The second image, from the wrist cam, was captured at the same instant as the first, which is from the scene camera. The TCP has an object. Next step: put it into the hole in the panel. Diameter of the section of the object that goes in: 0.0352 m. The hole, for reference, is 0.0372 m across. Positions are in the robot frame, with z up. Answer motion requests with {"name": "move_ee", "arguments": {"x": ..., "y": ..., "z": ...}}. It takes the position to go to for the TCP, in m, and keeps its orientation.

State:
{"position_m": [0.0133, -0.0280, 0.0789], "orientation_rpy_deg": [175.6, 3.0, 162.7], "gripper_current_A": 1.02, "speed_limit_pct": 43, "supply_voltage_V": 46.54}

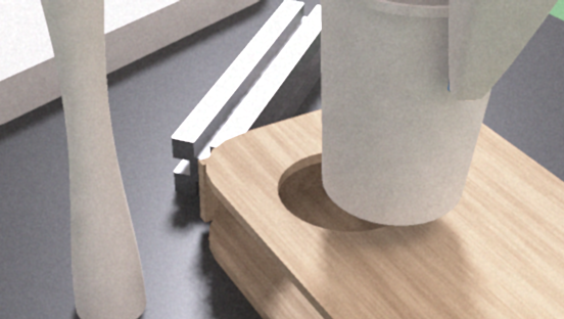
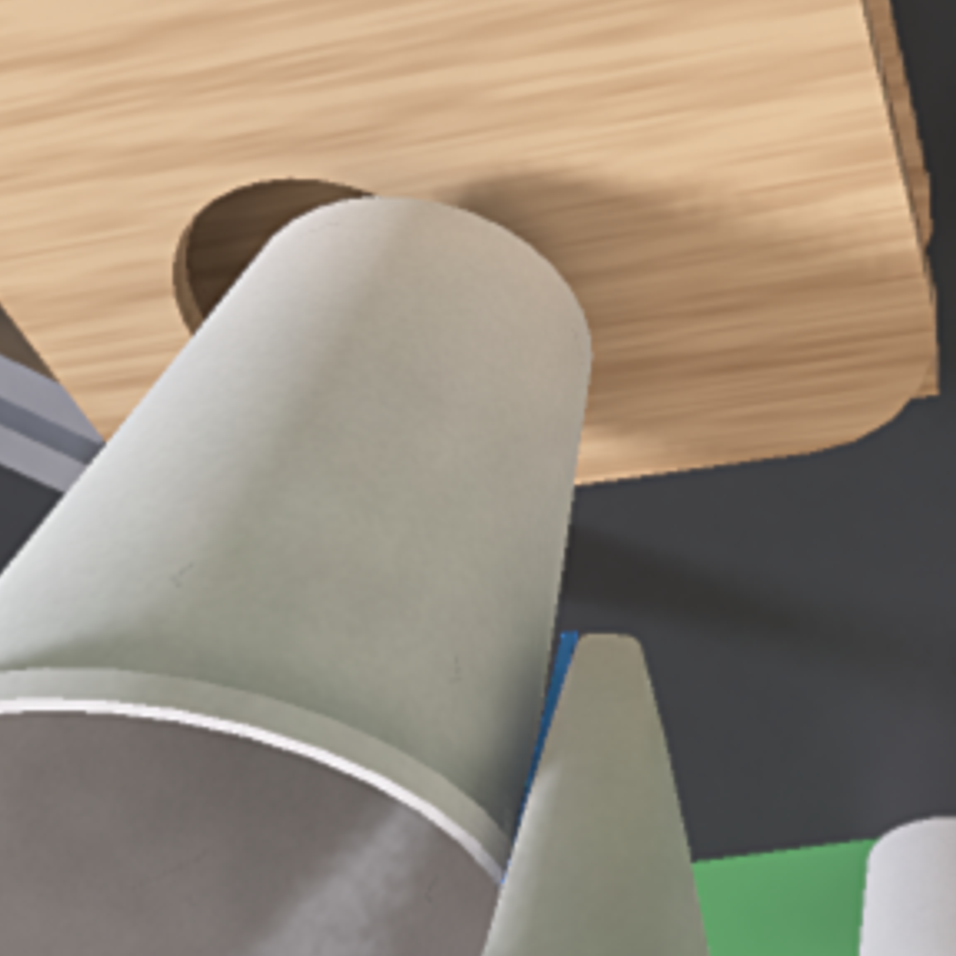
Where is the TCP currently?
[0.0133, -0.0280, 0.0789]

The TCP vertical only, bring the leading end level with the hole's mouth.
{"name": "move_ee", "arguments": {"x": 0.0133, "y": -0.0280, "z": 0.0675}}
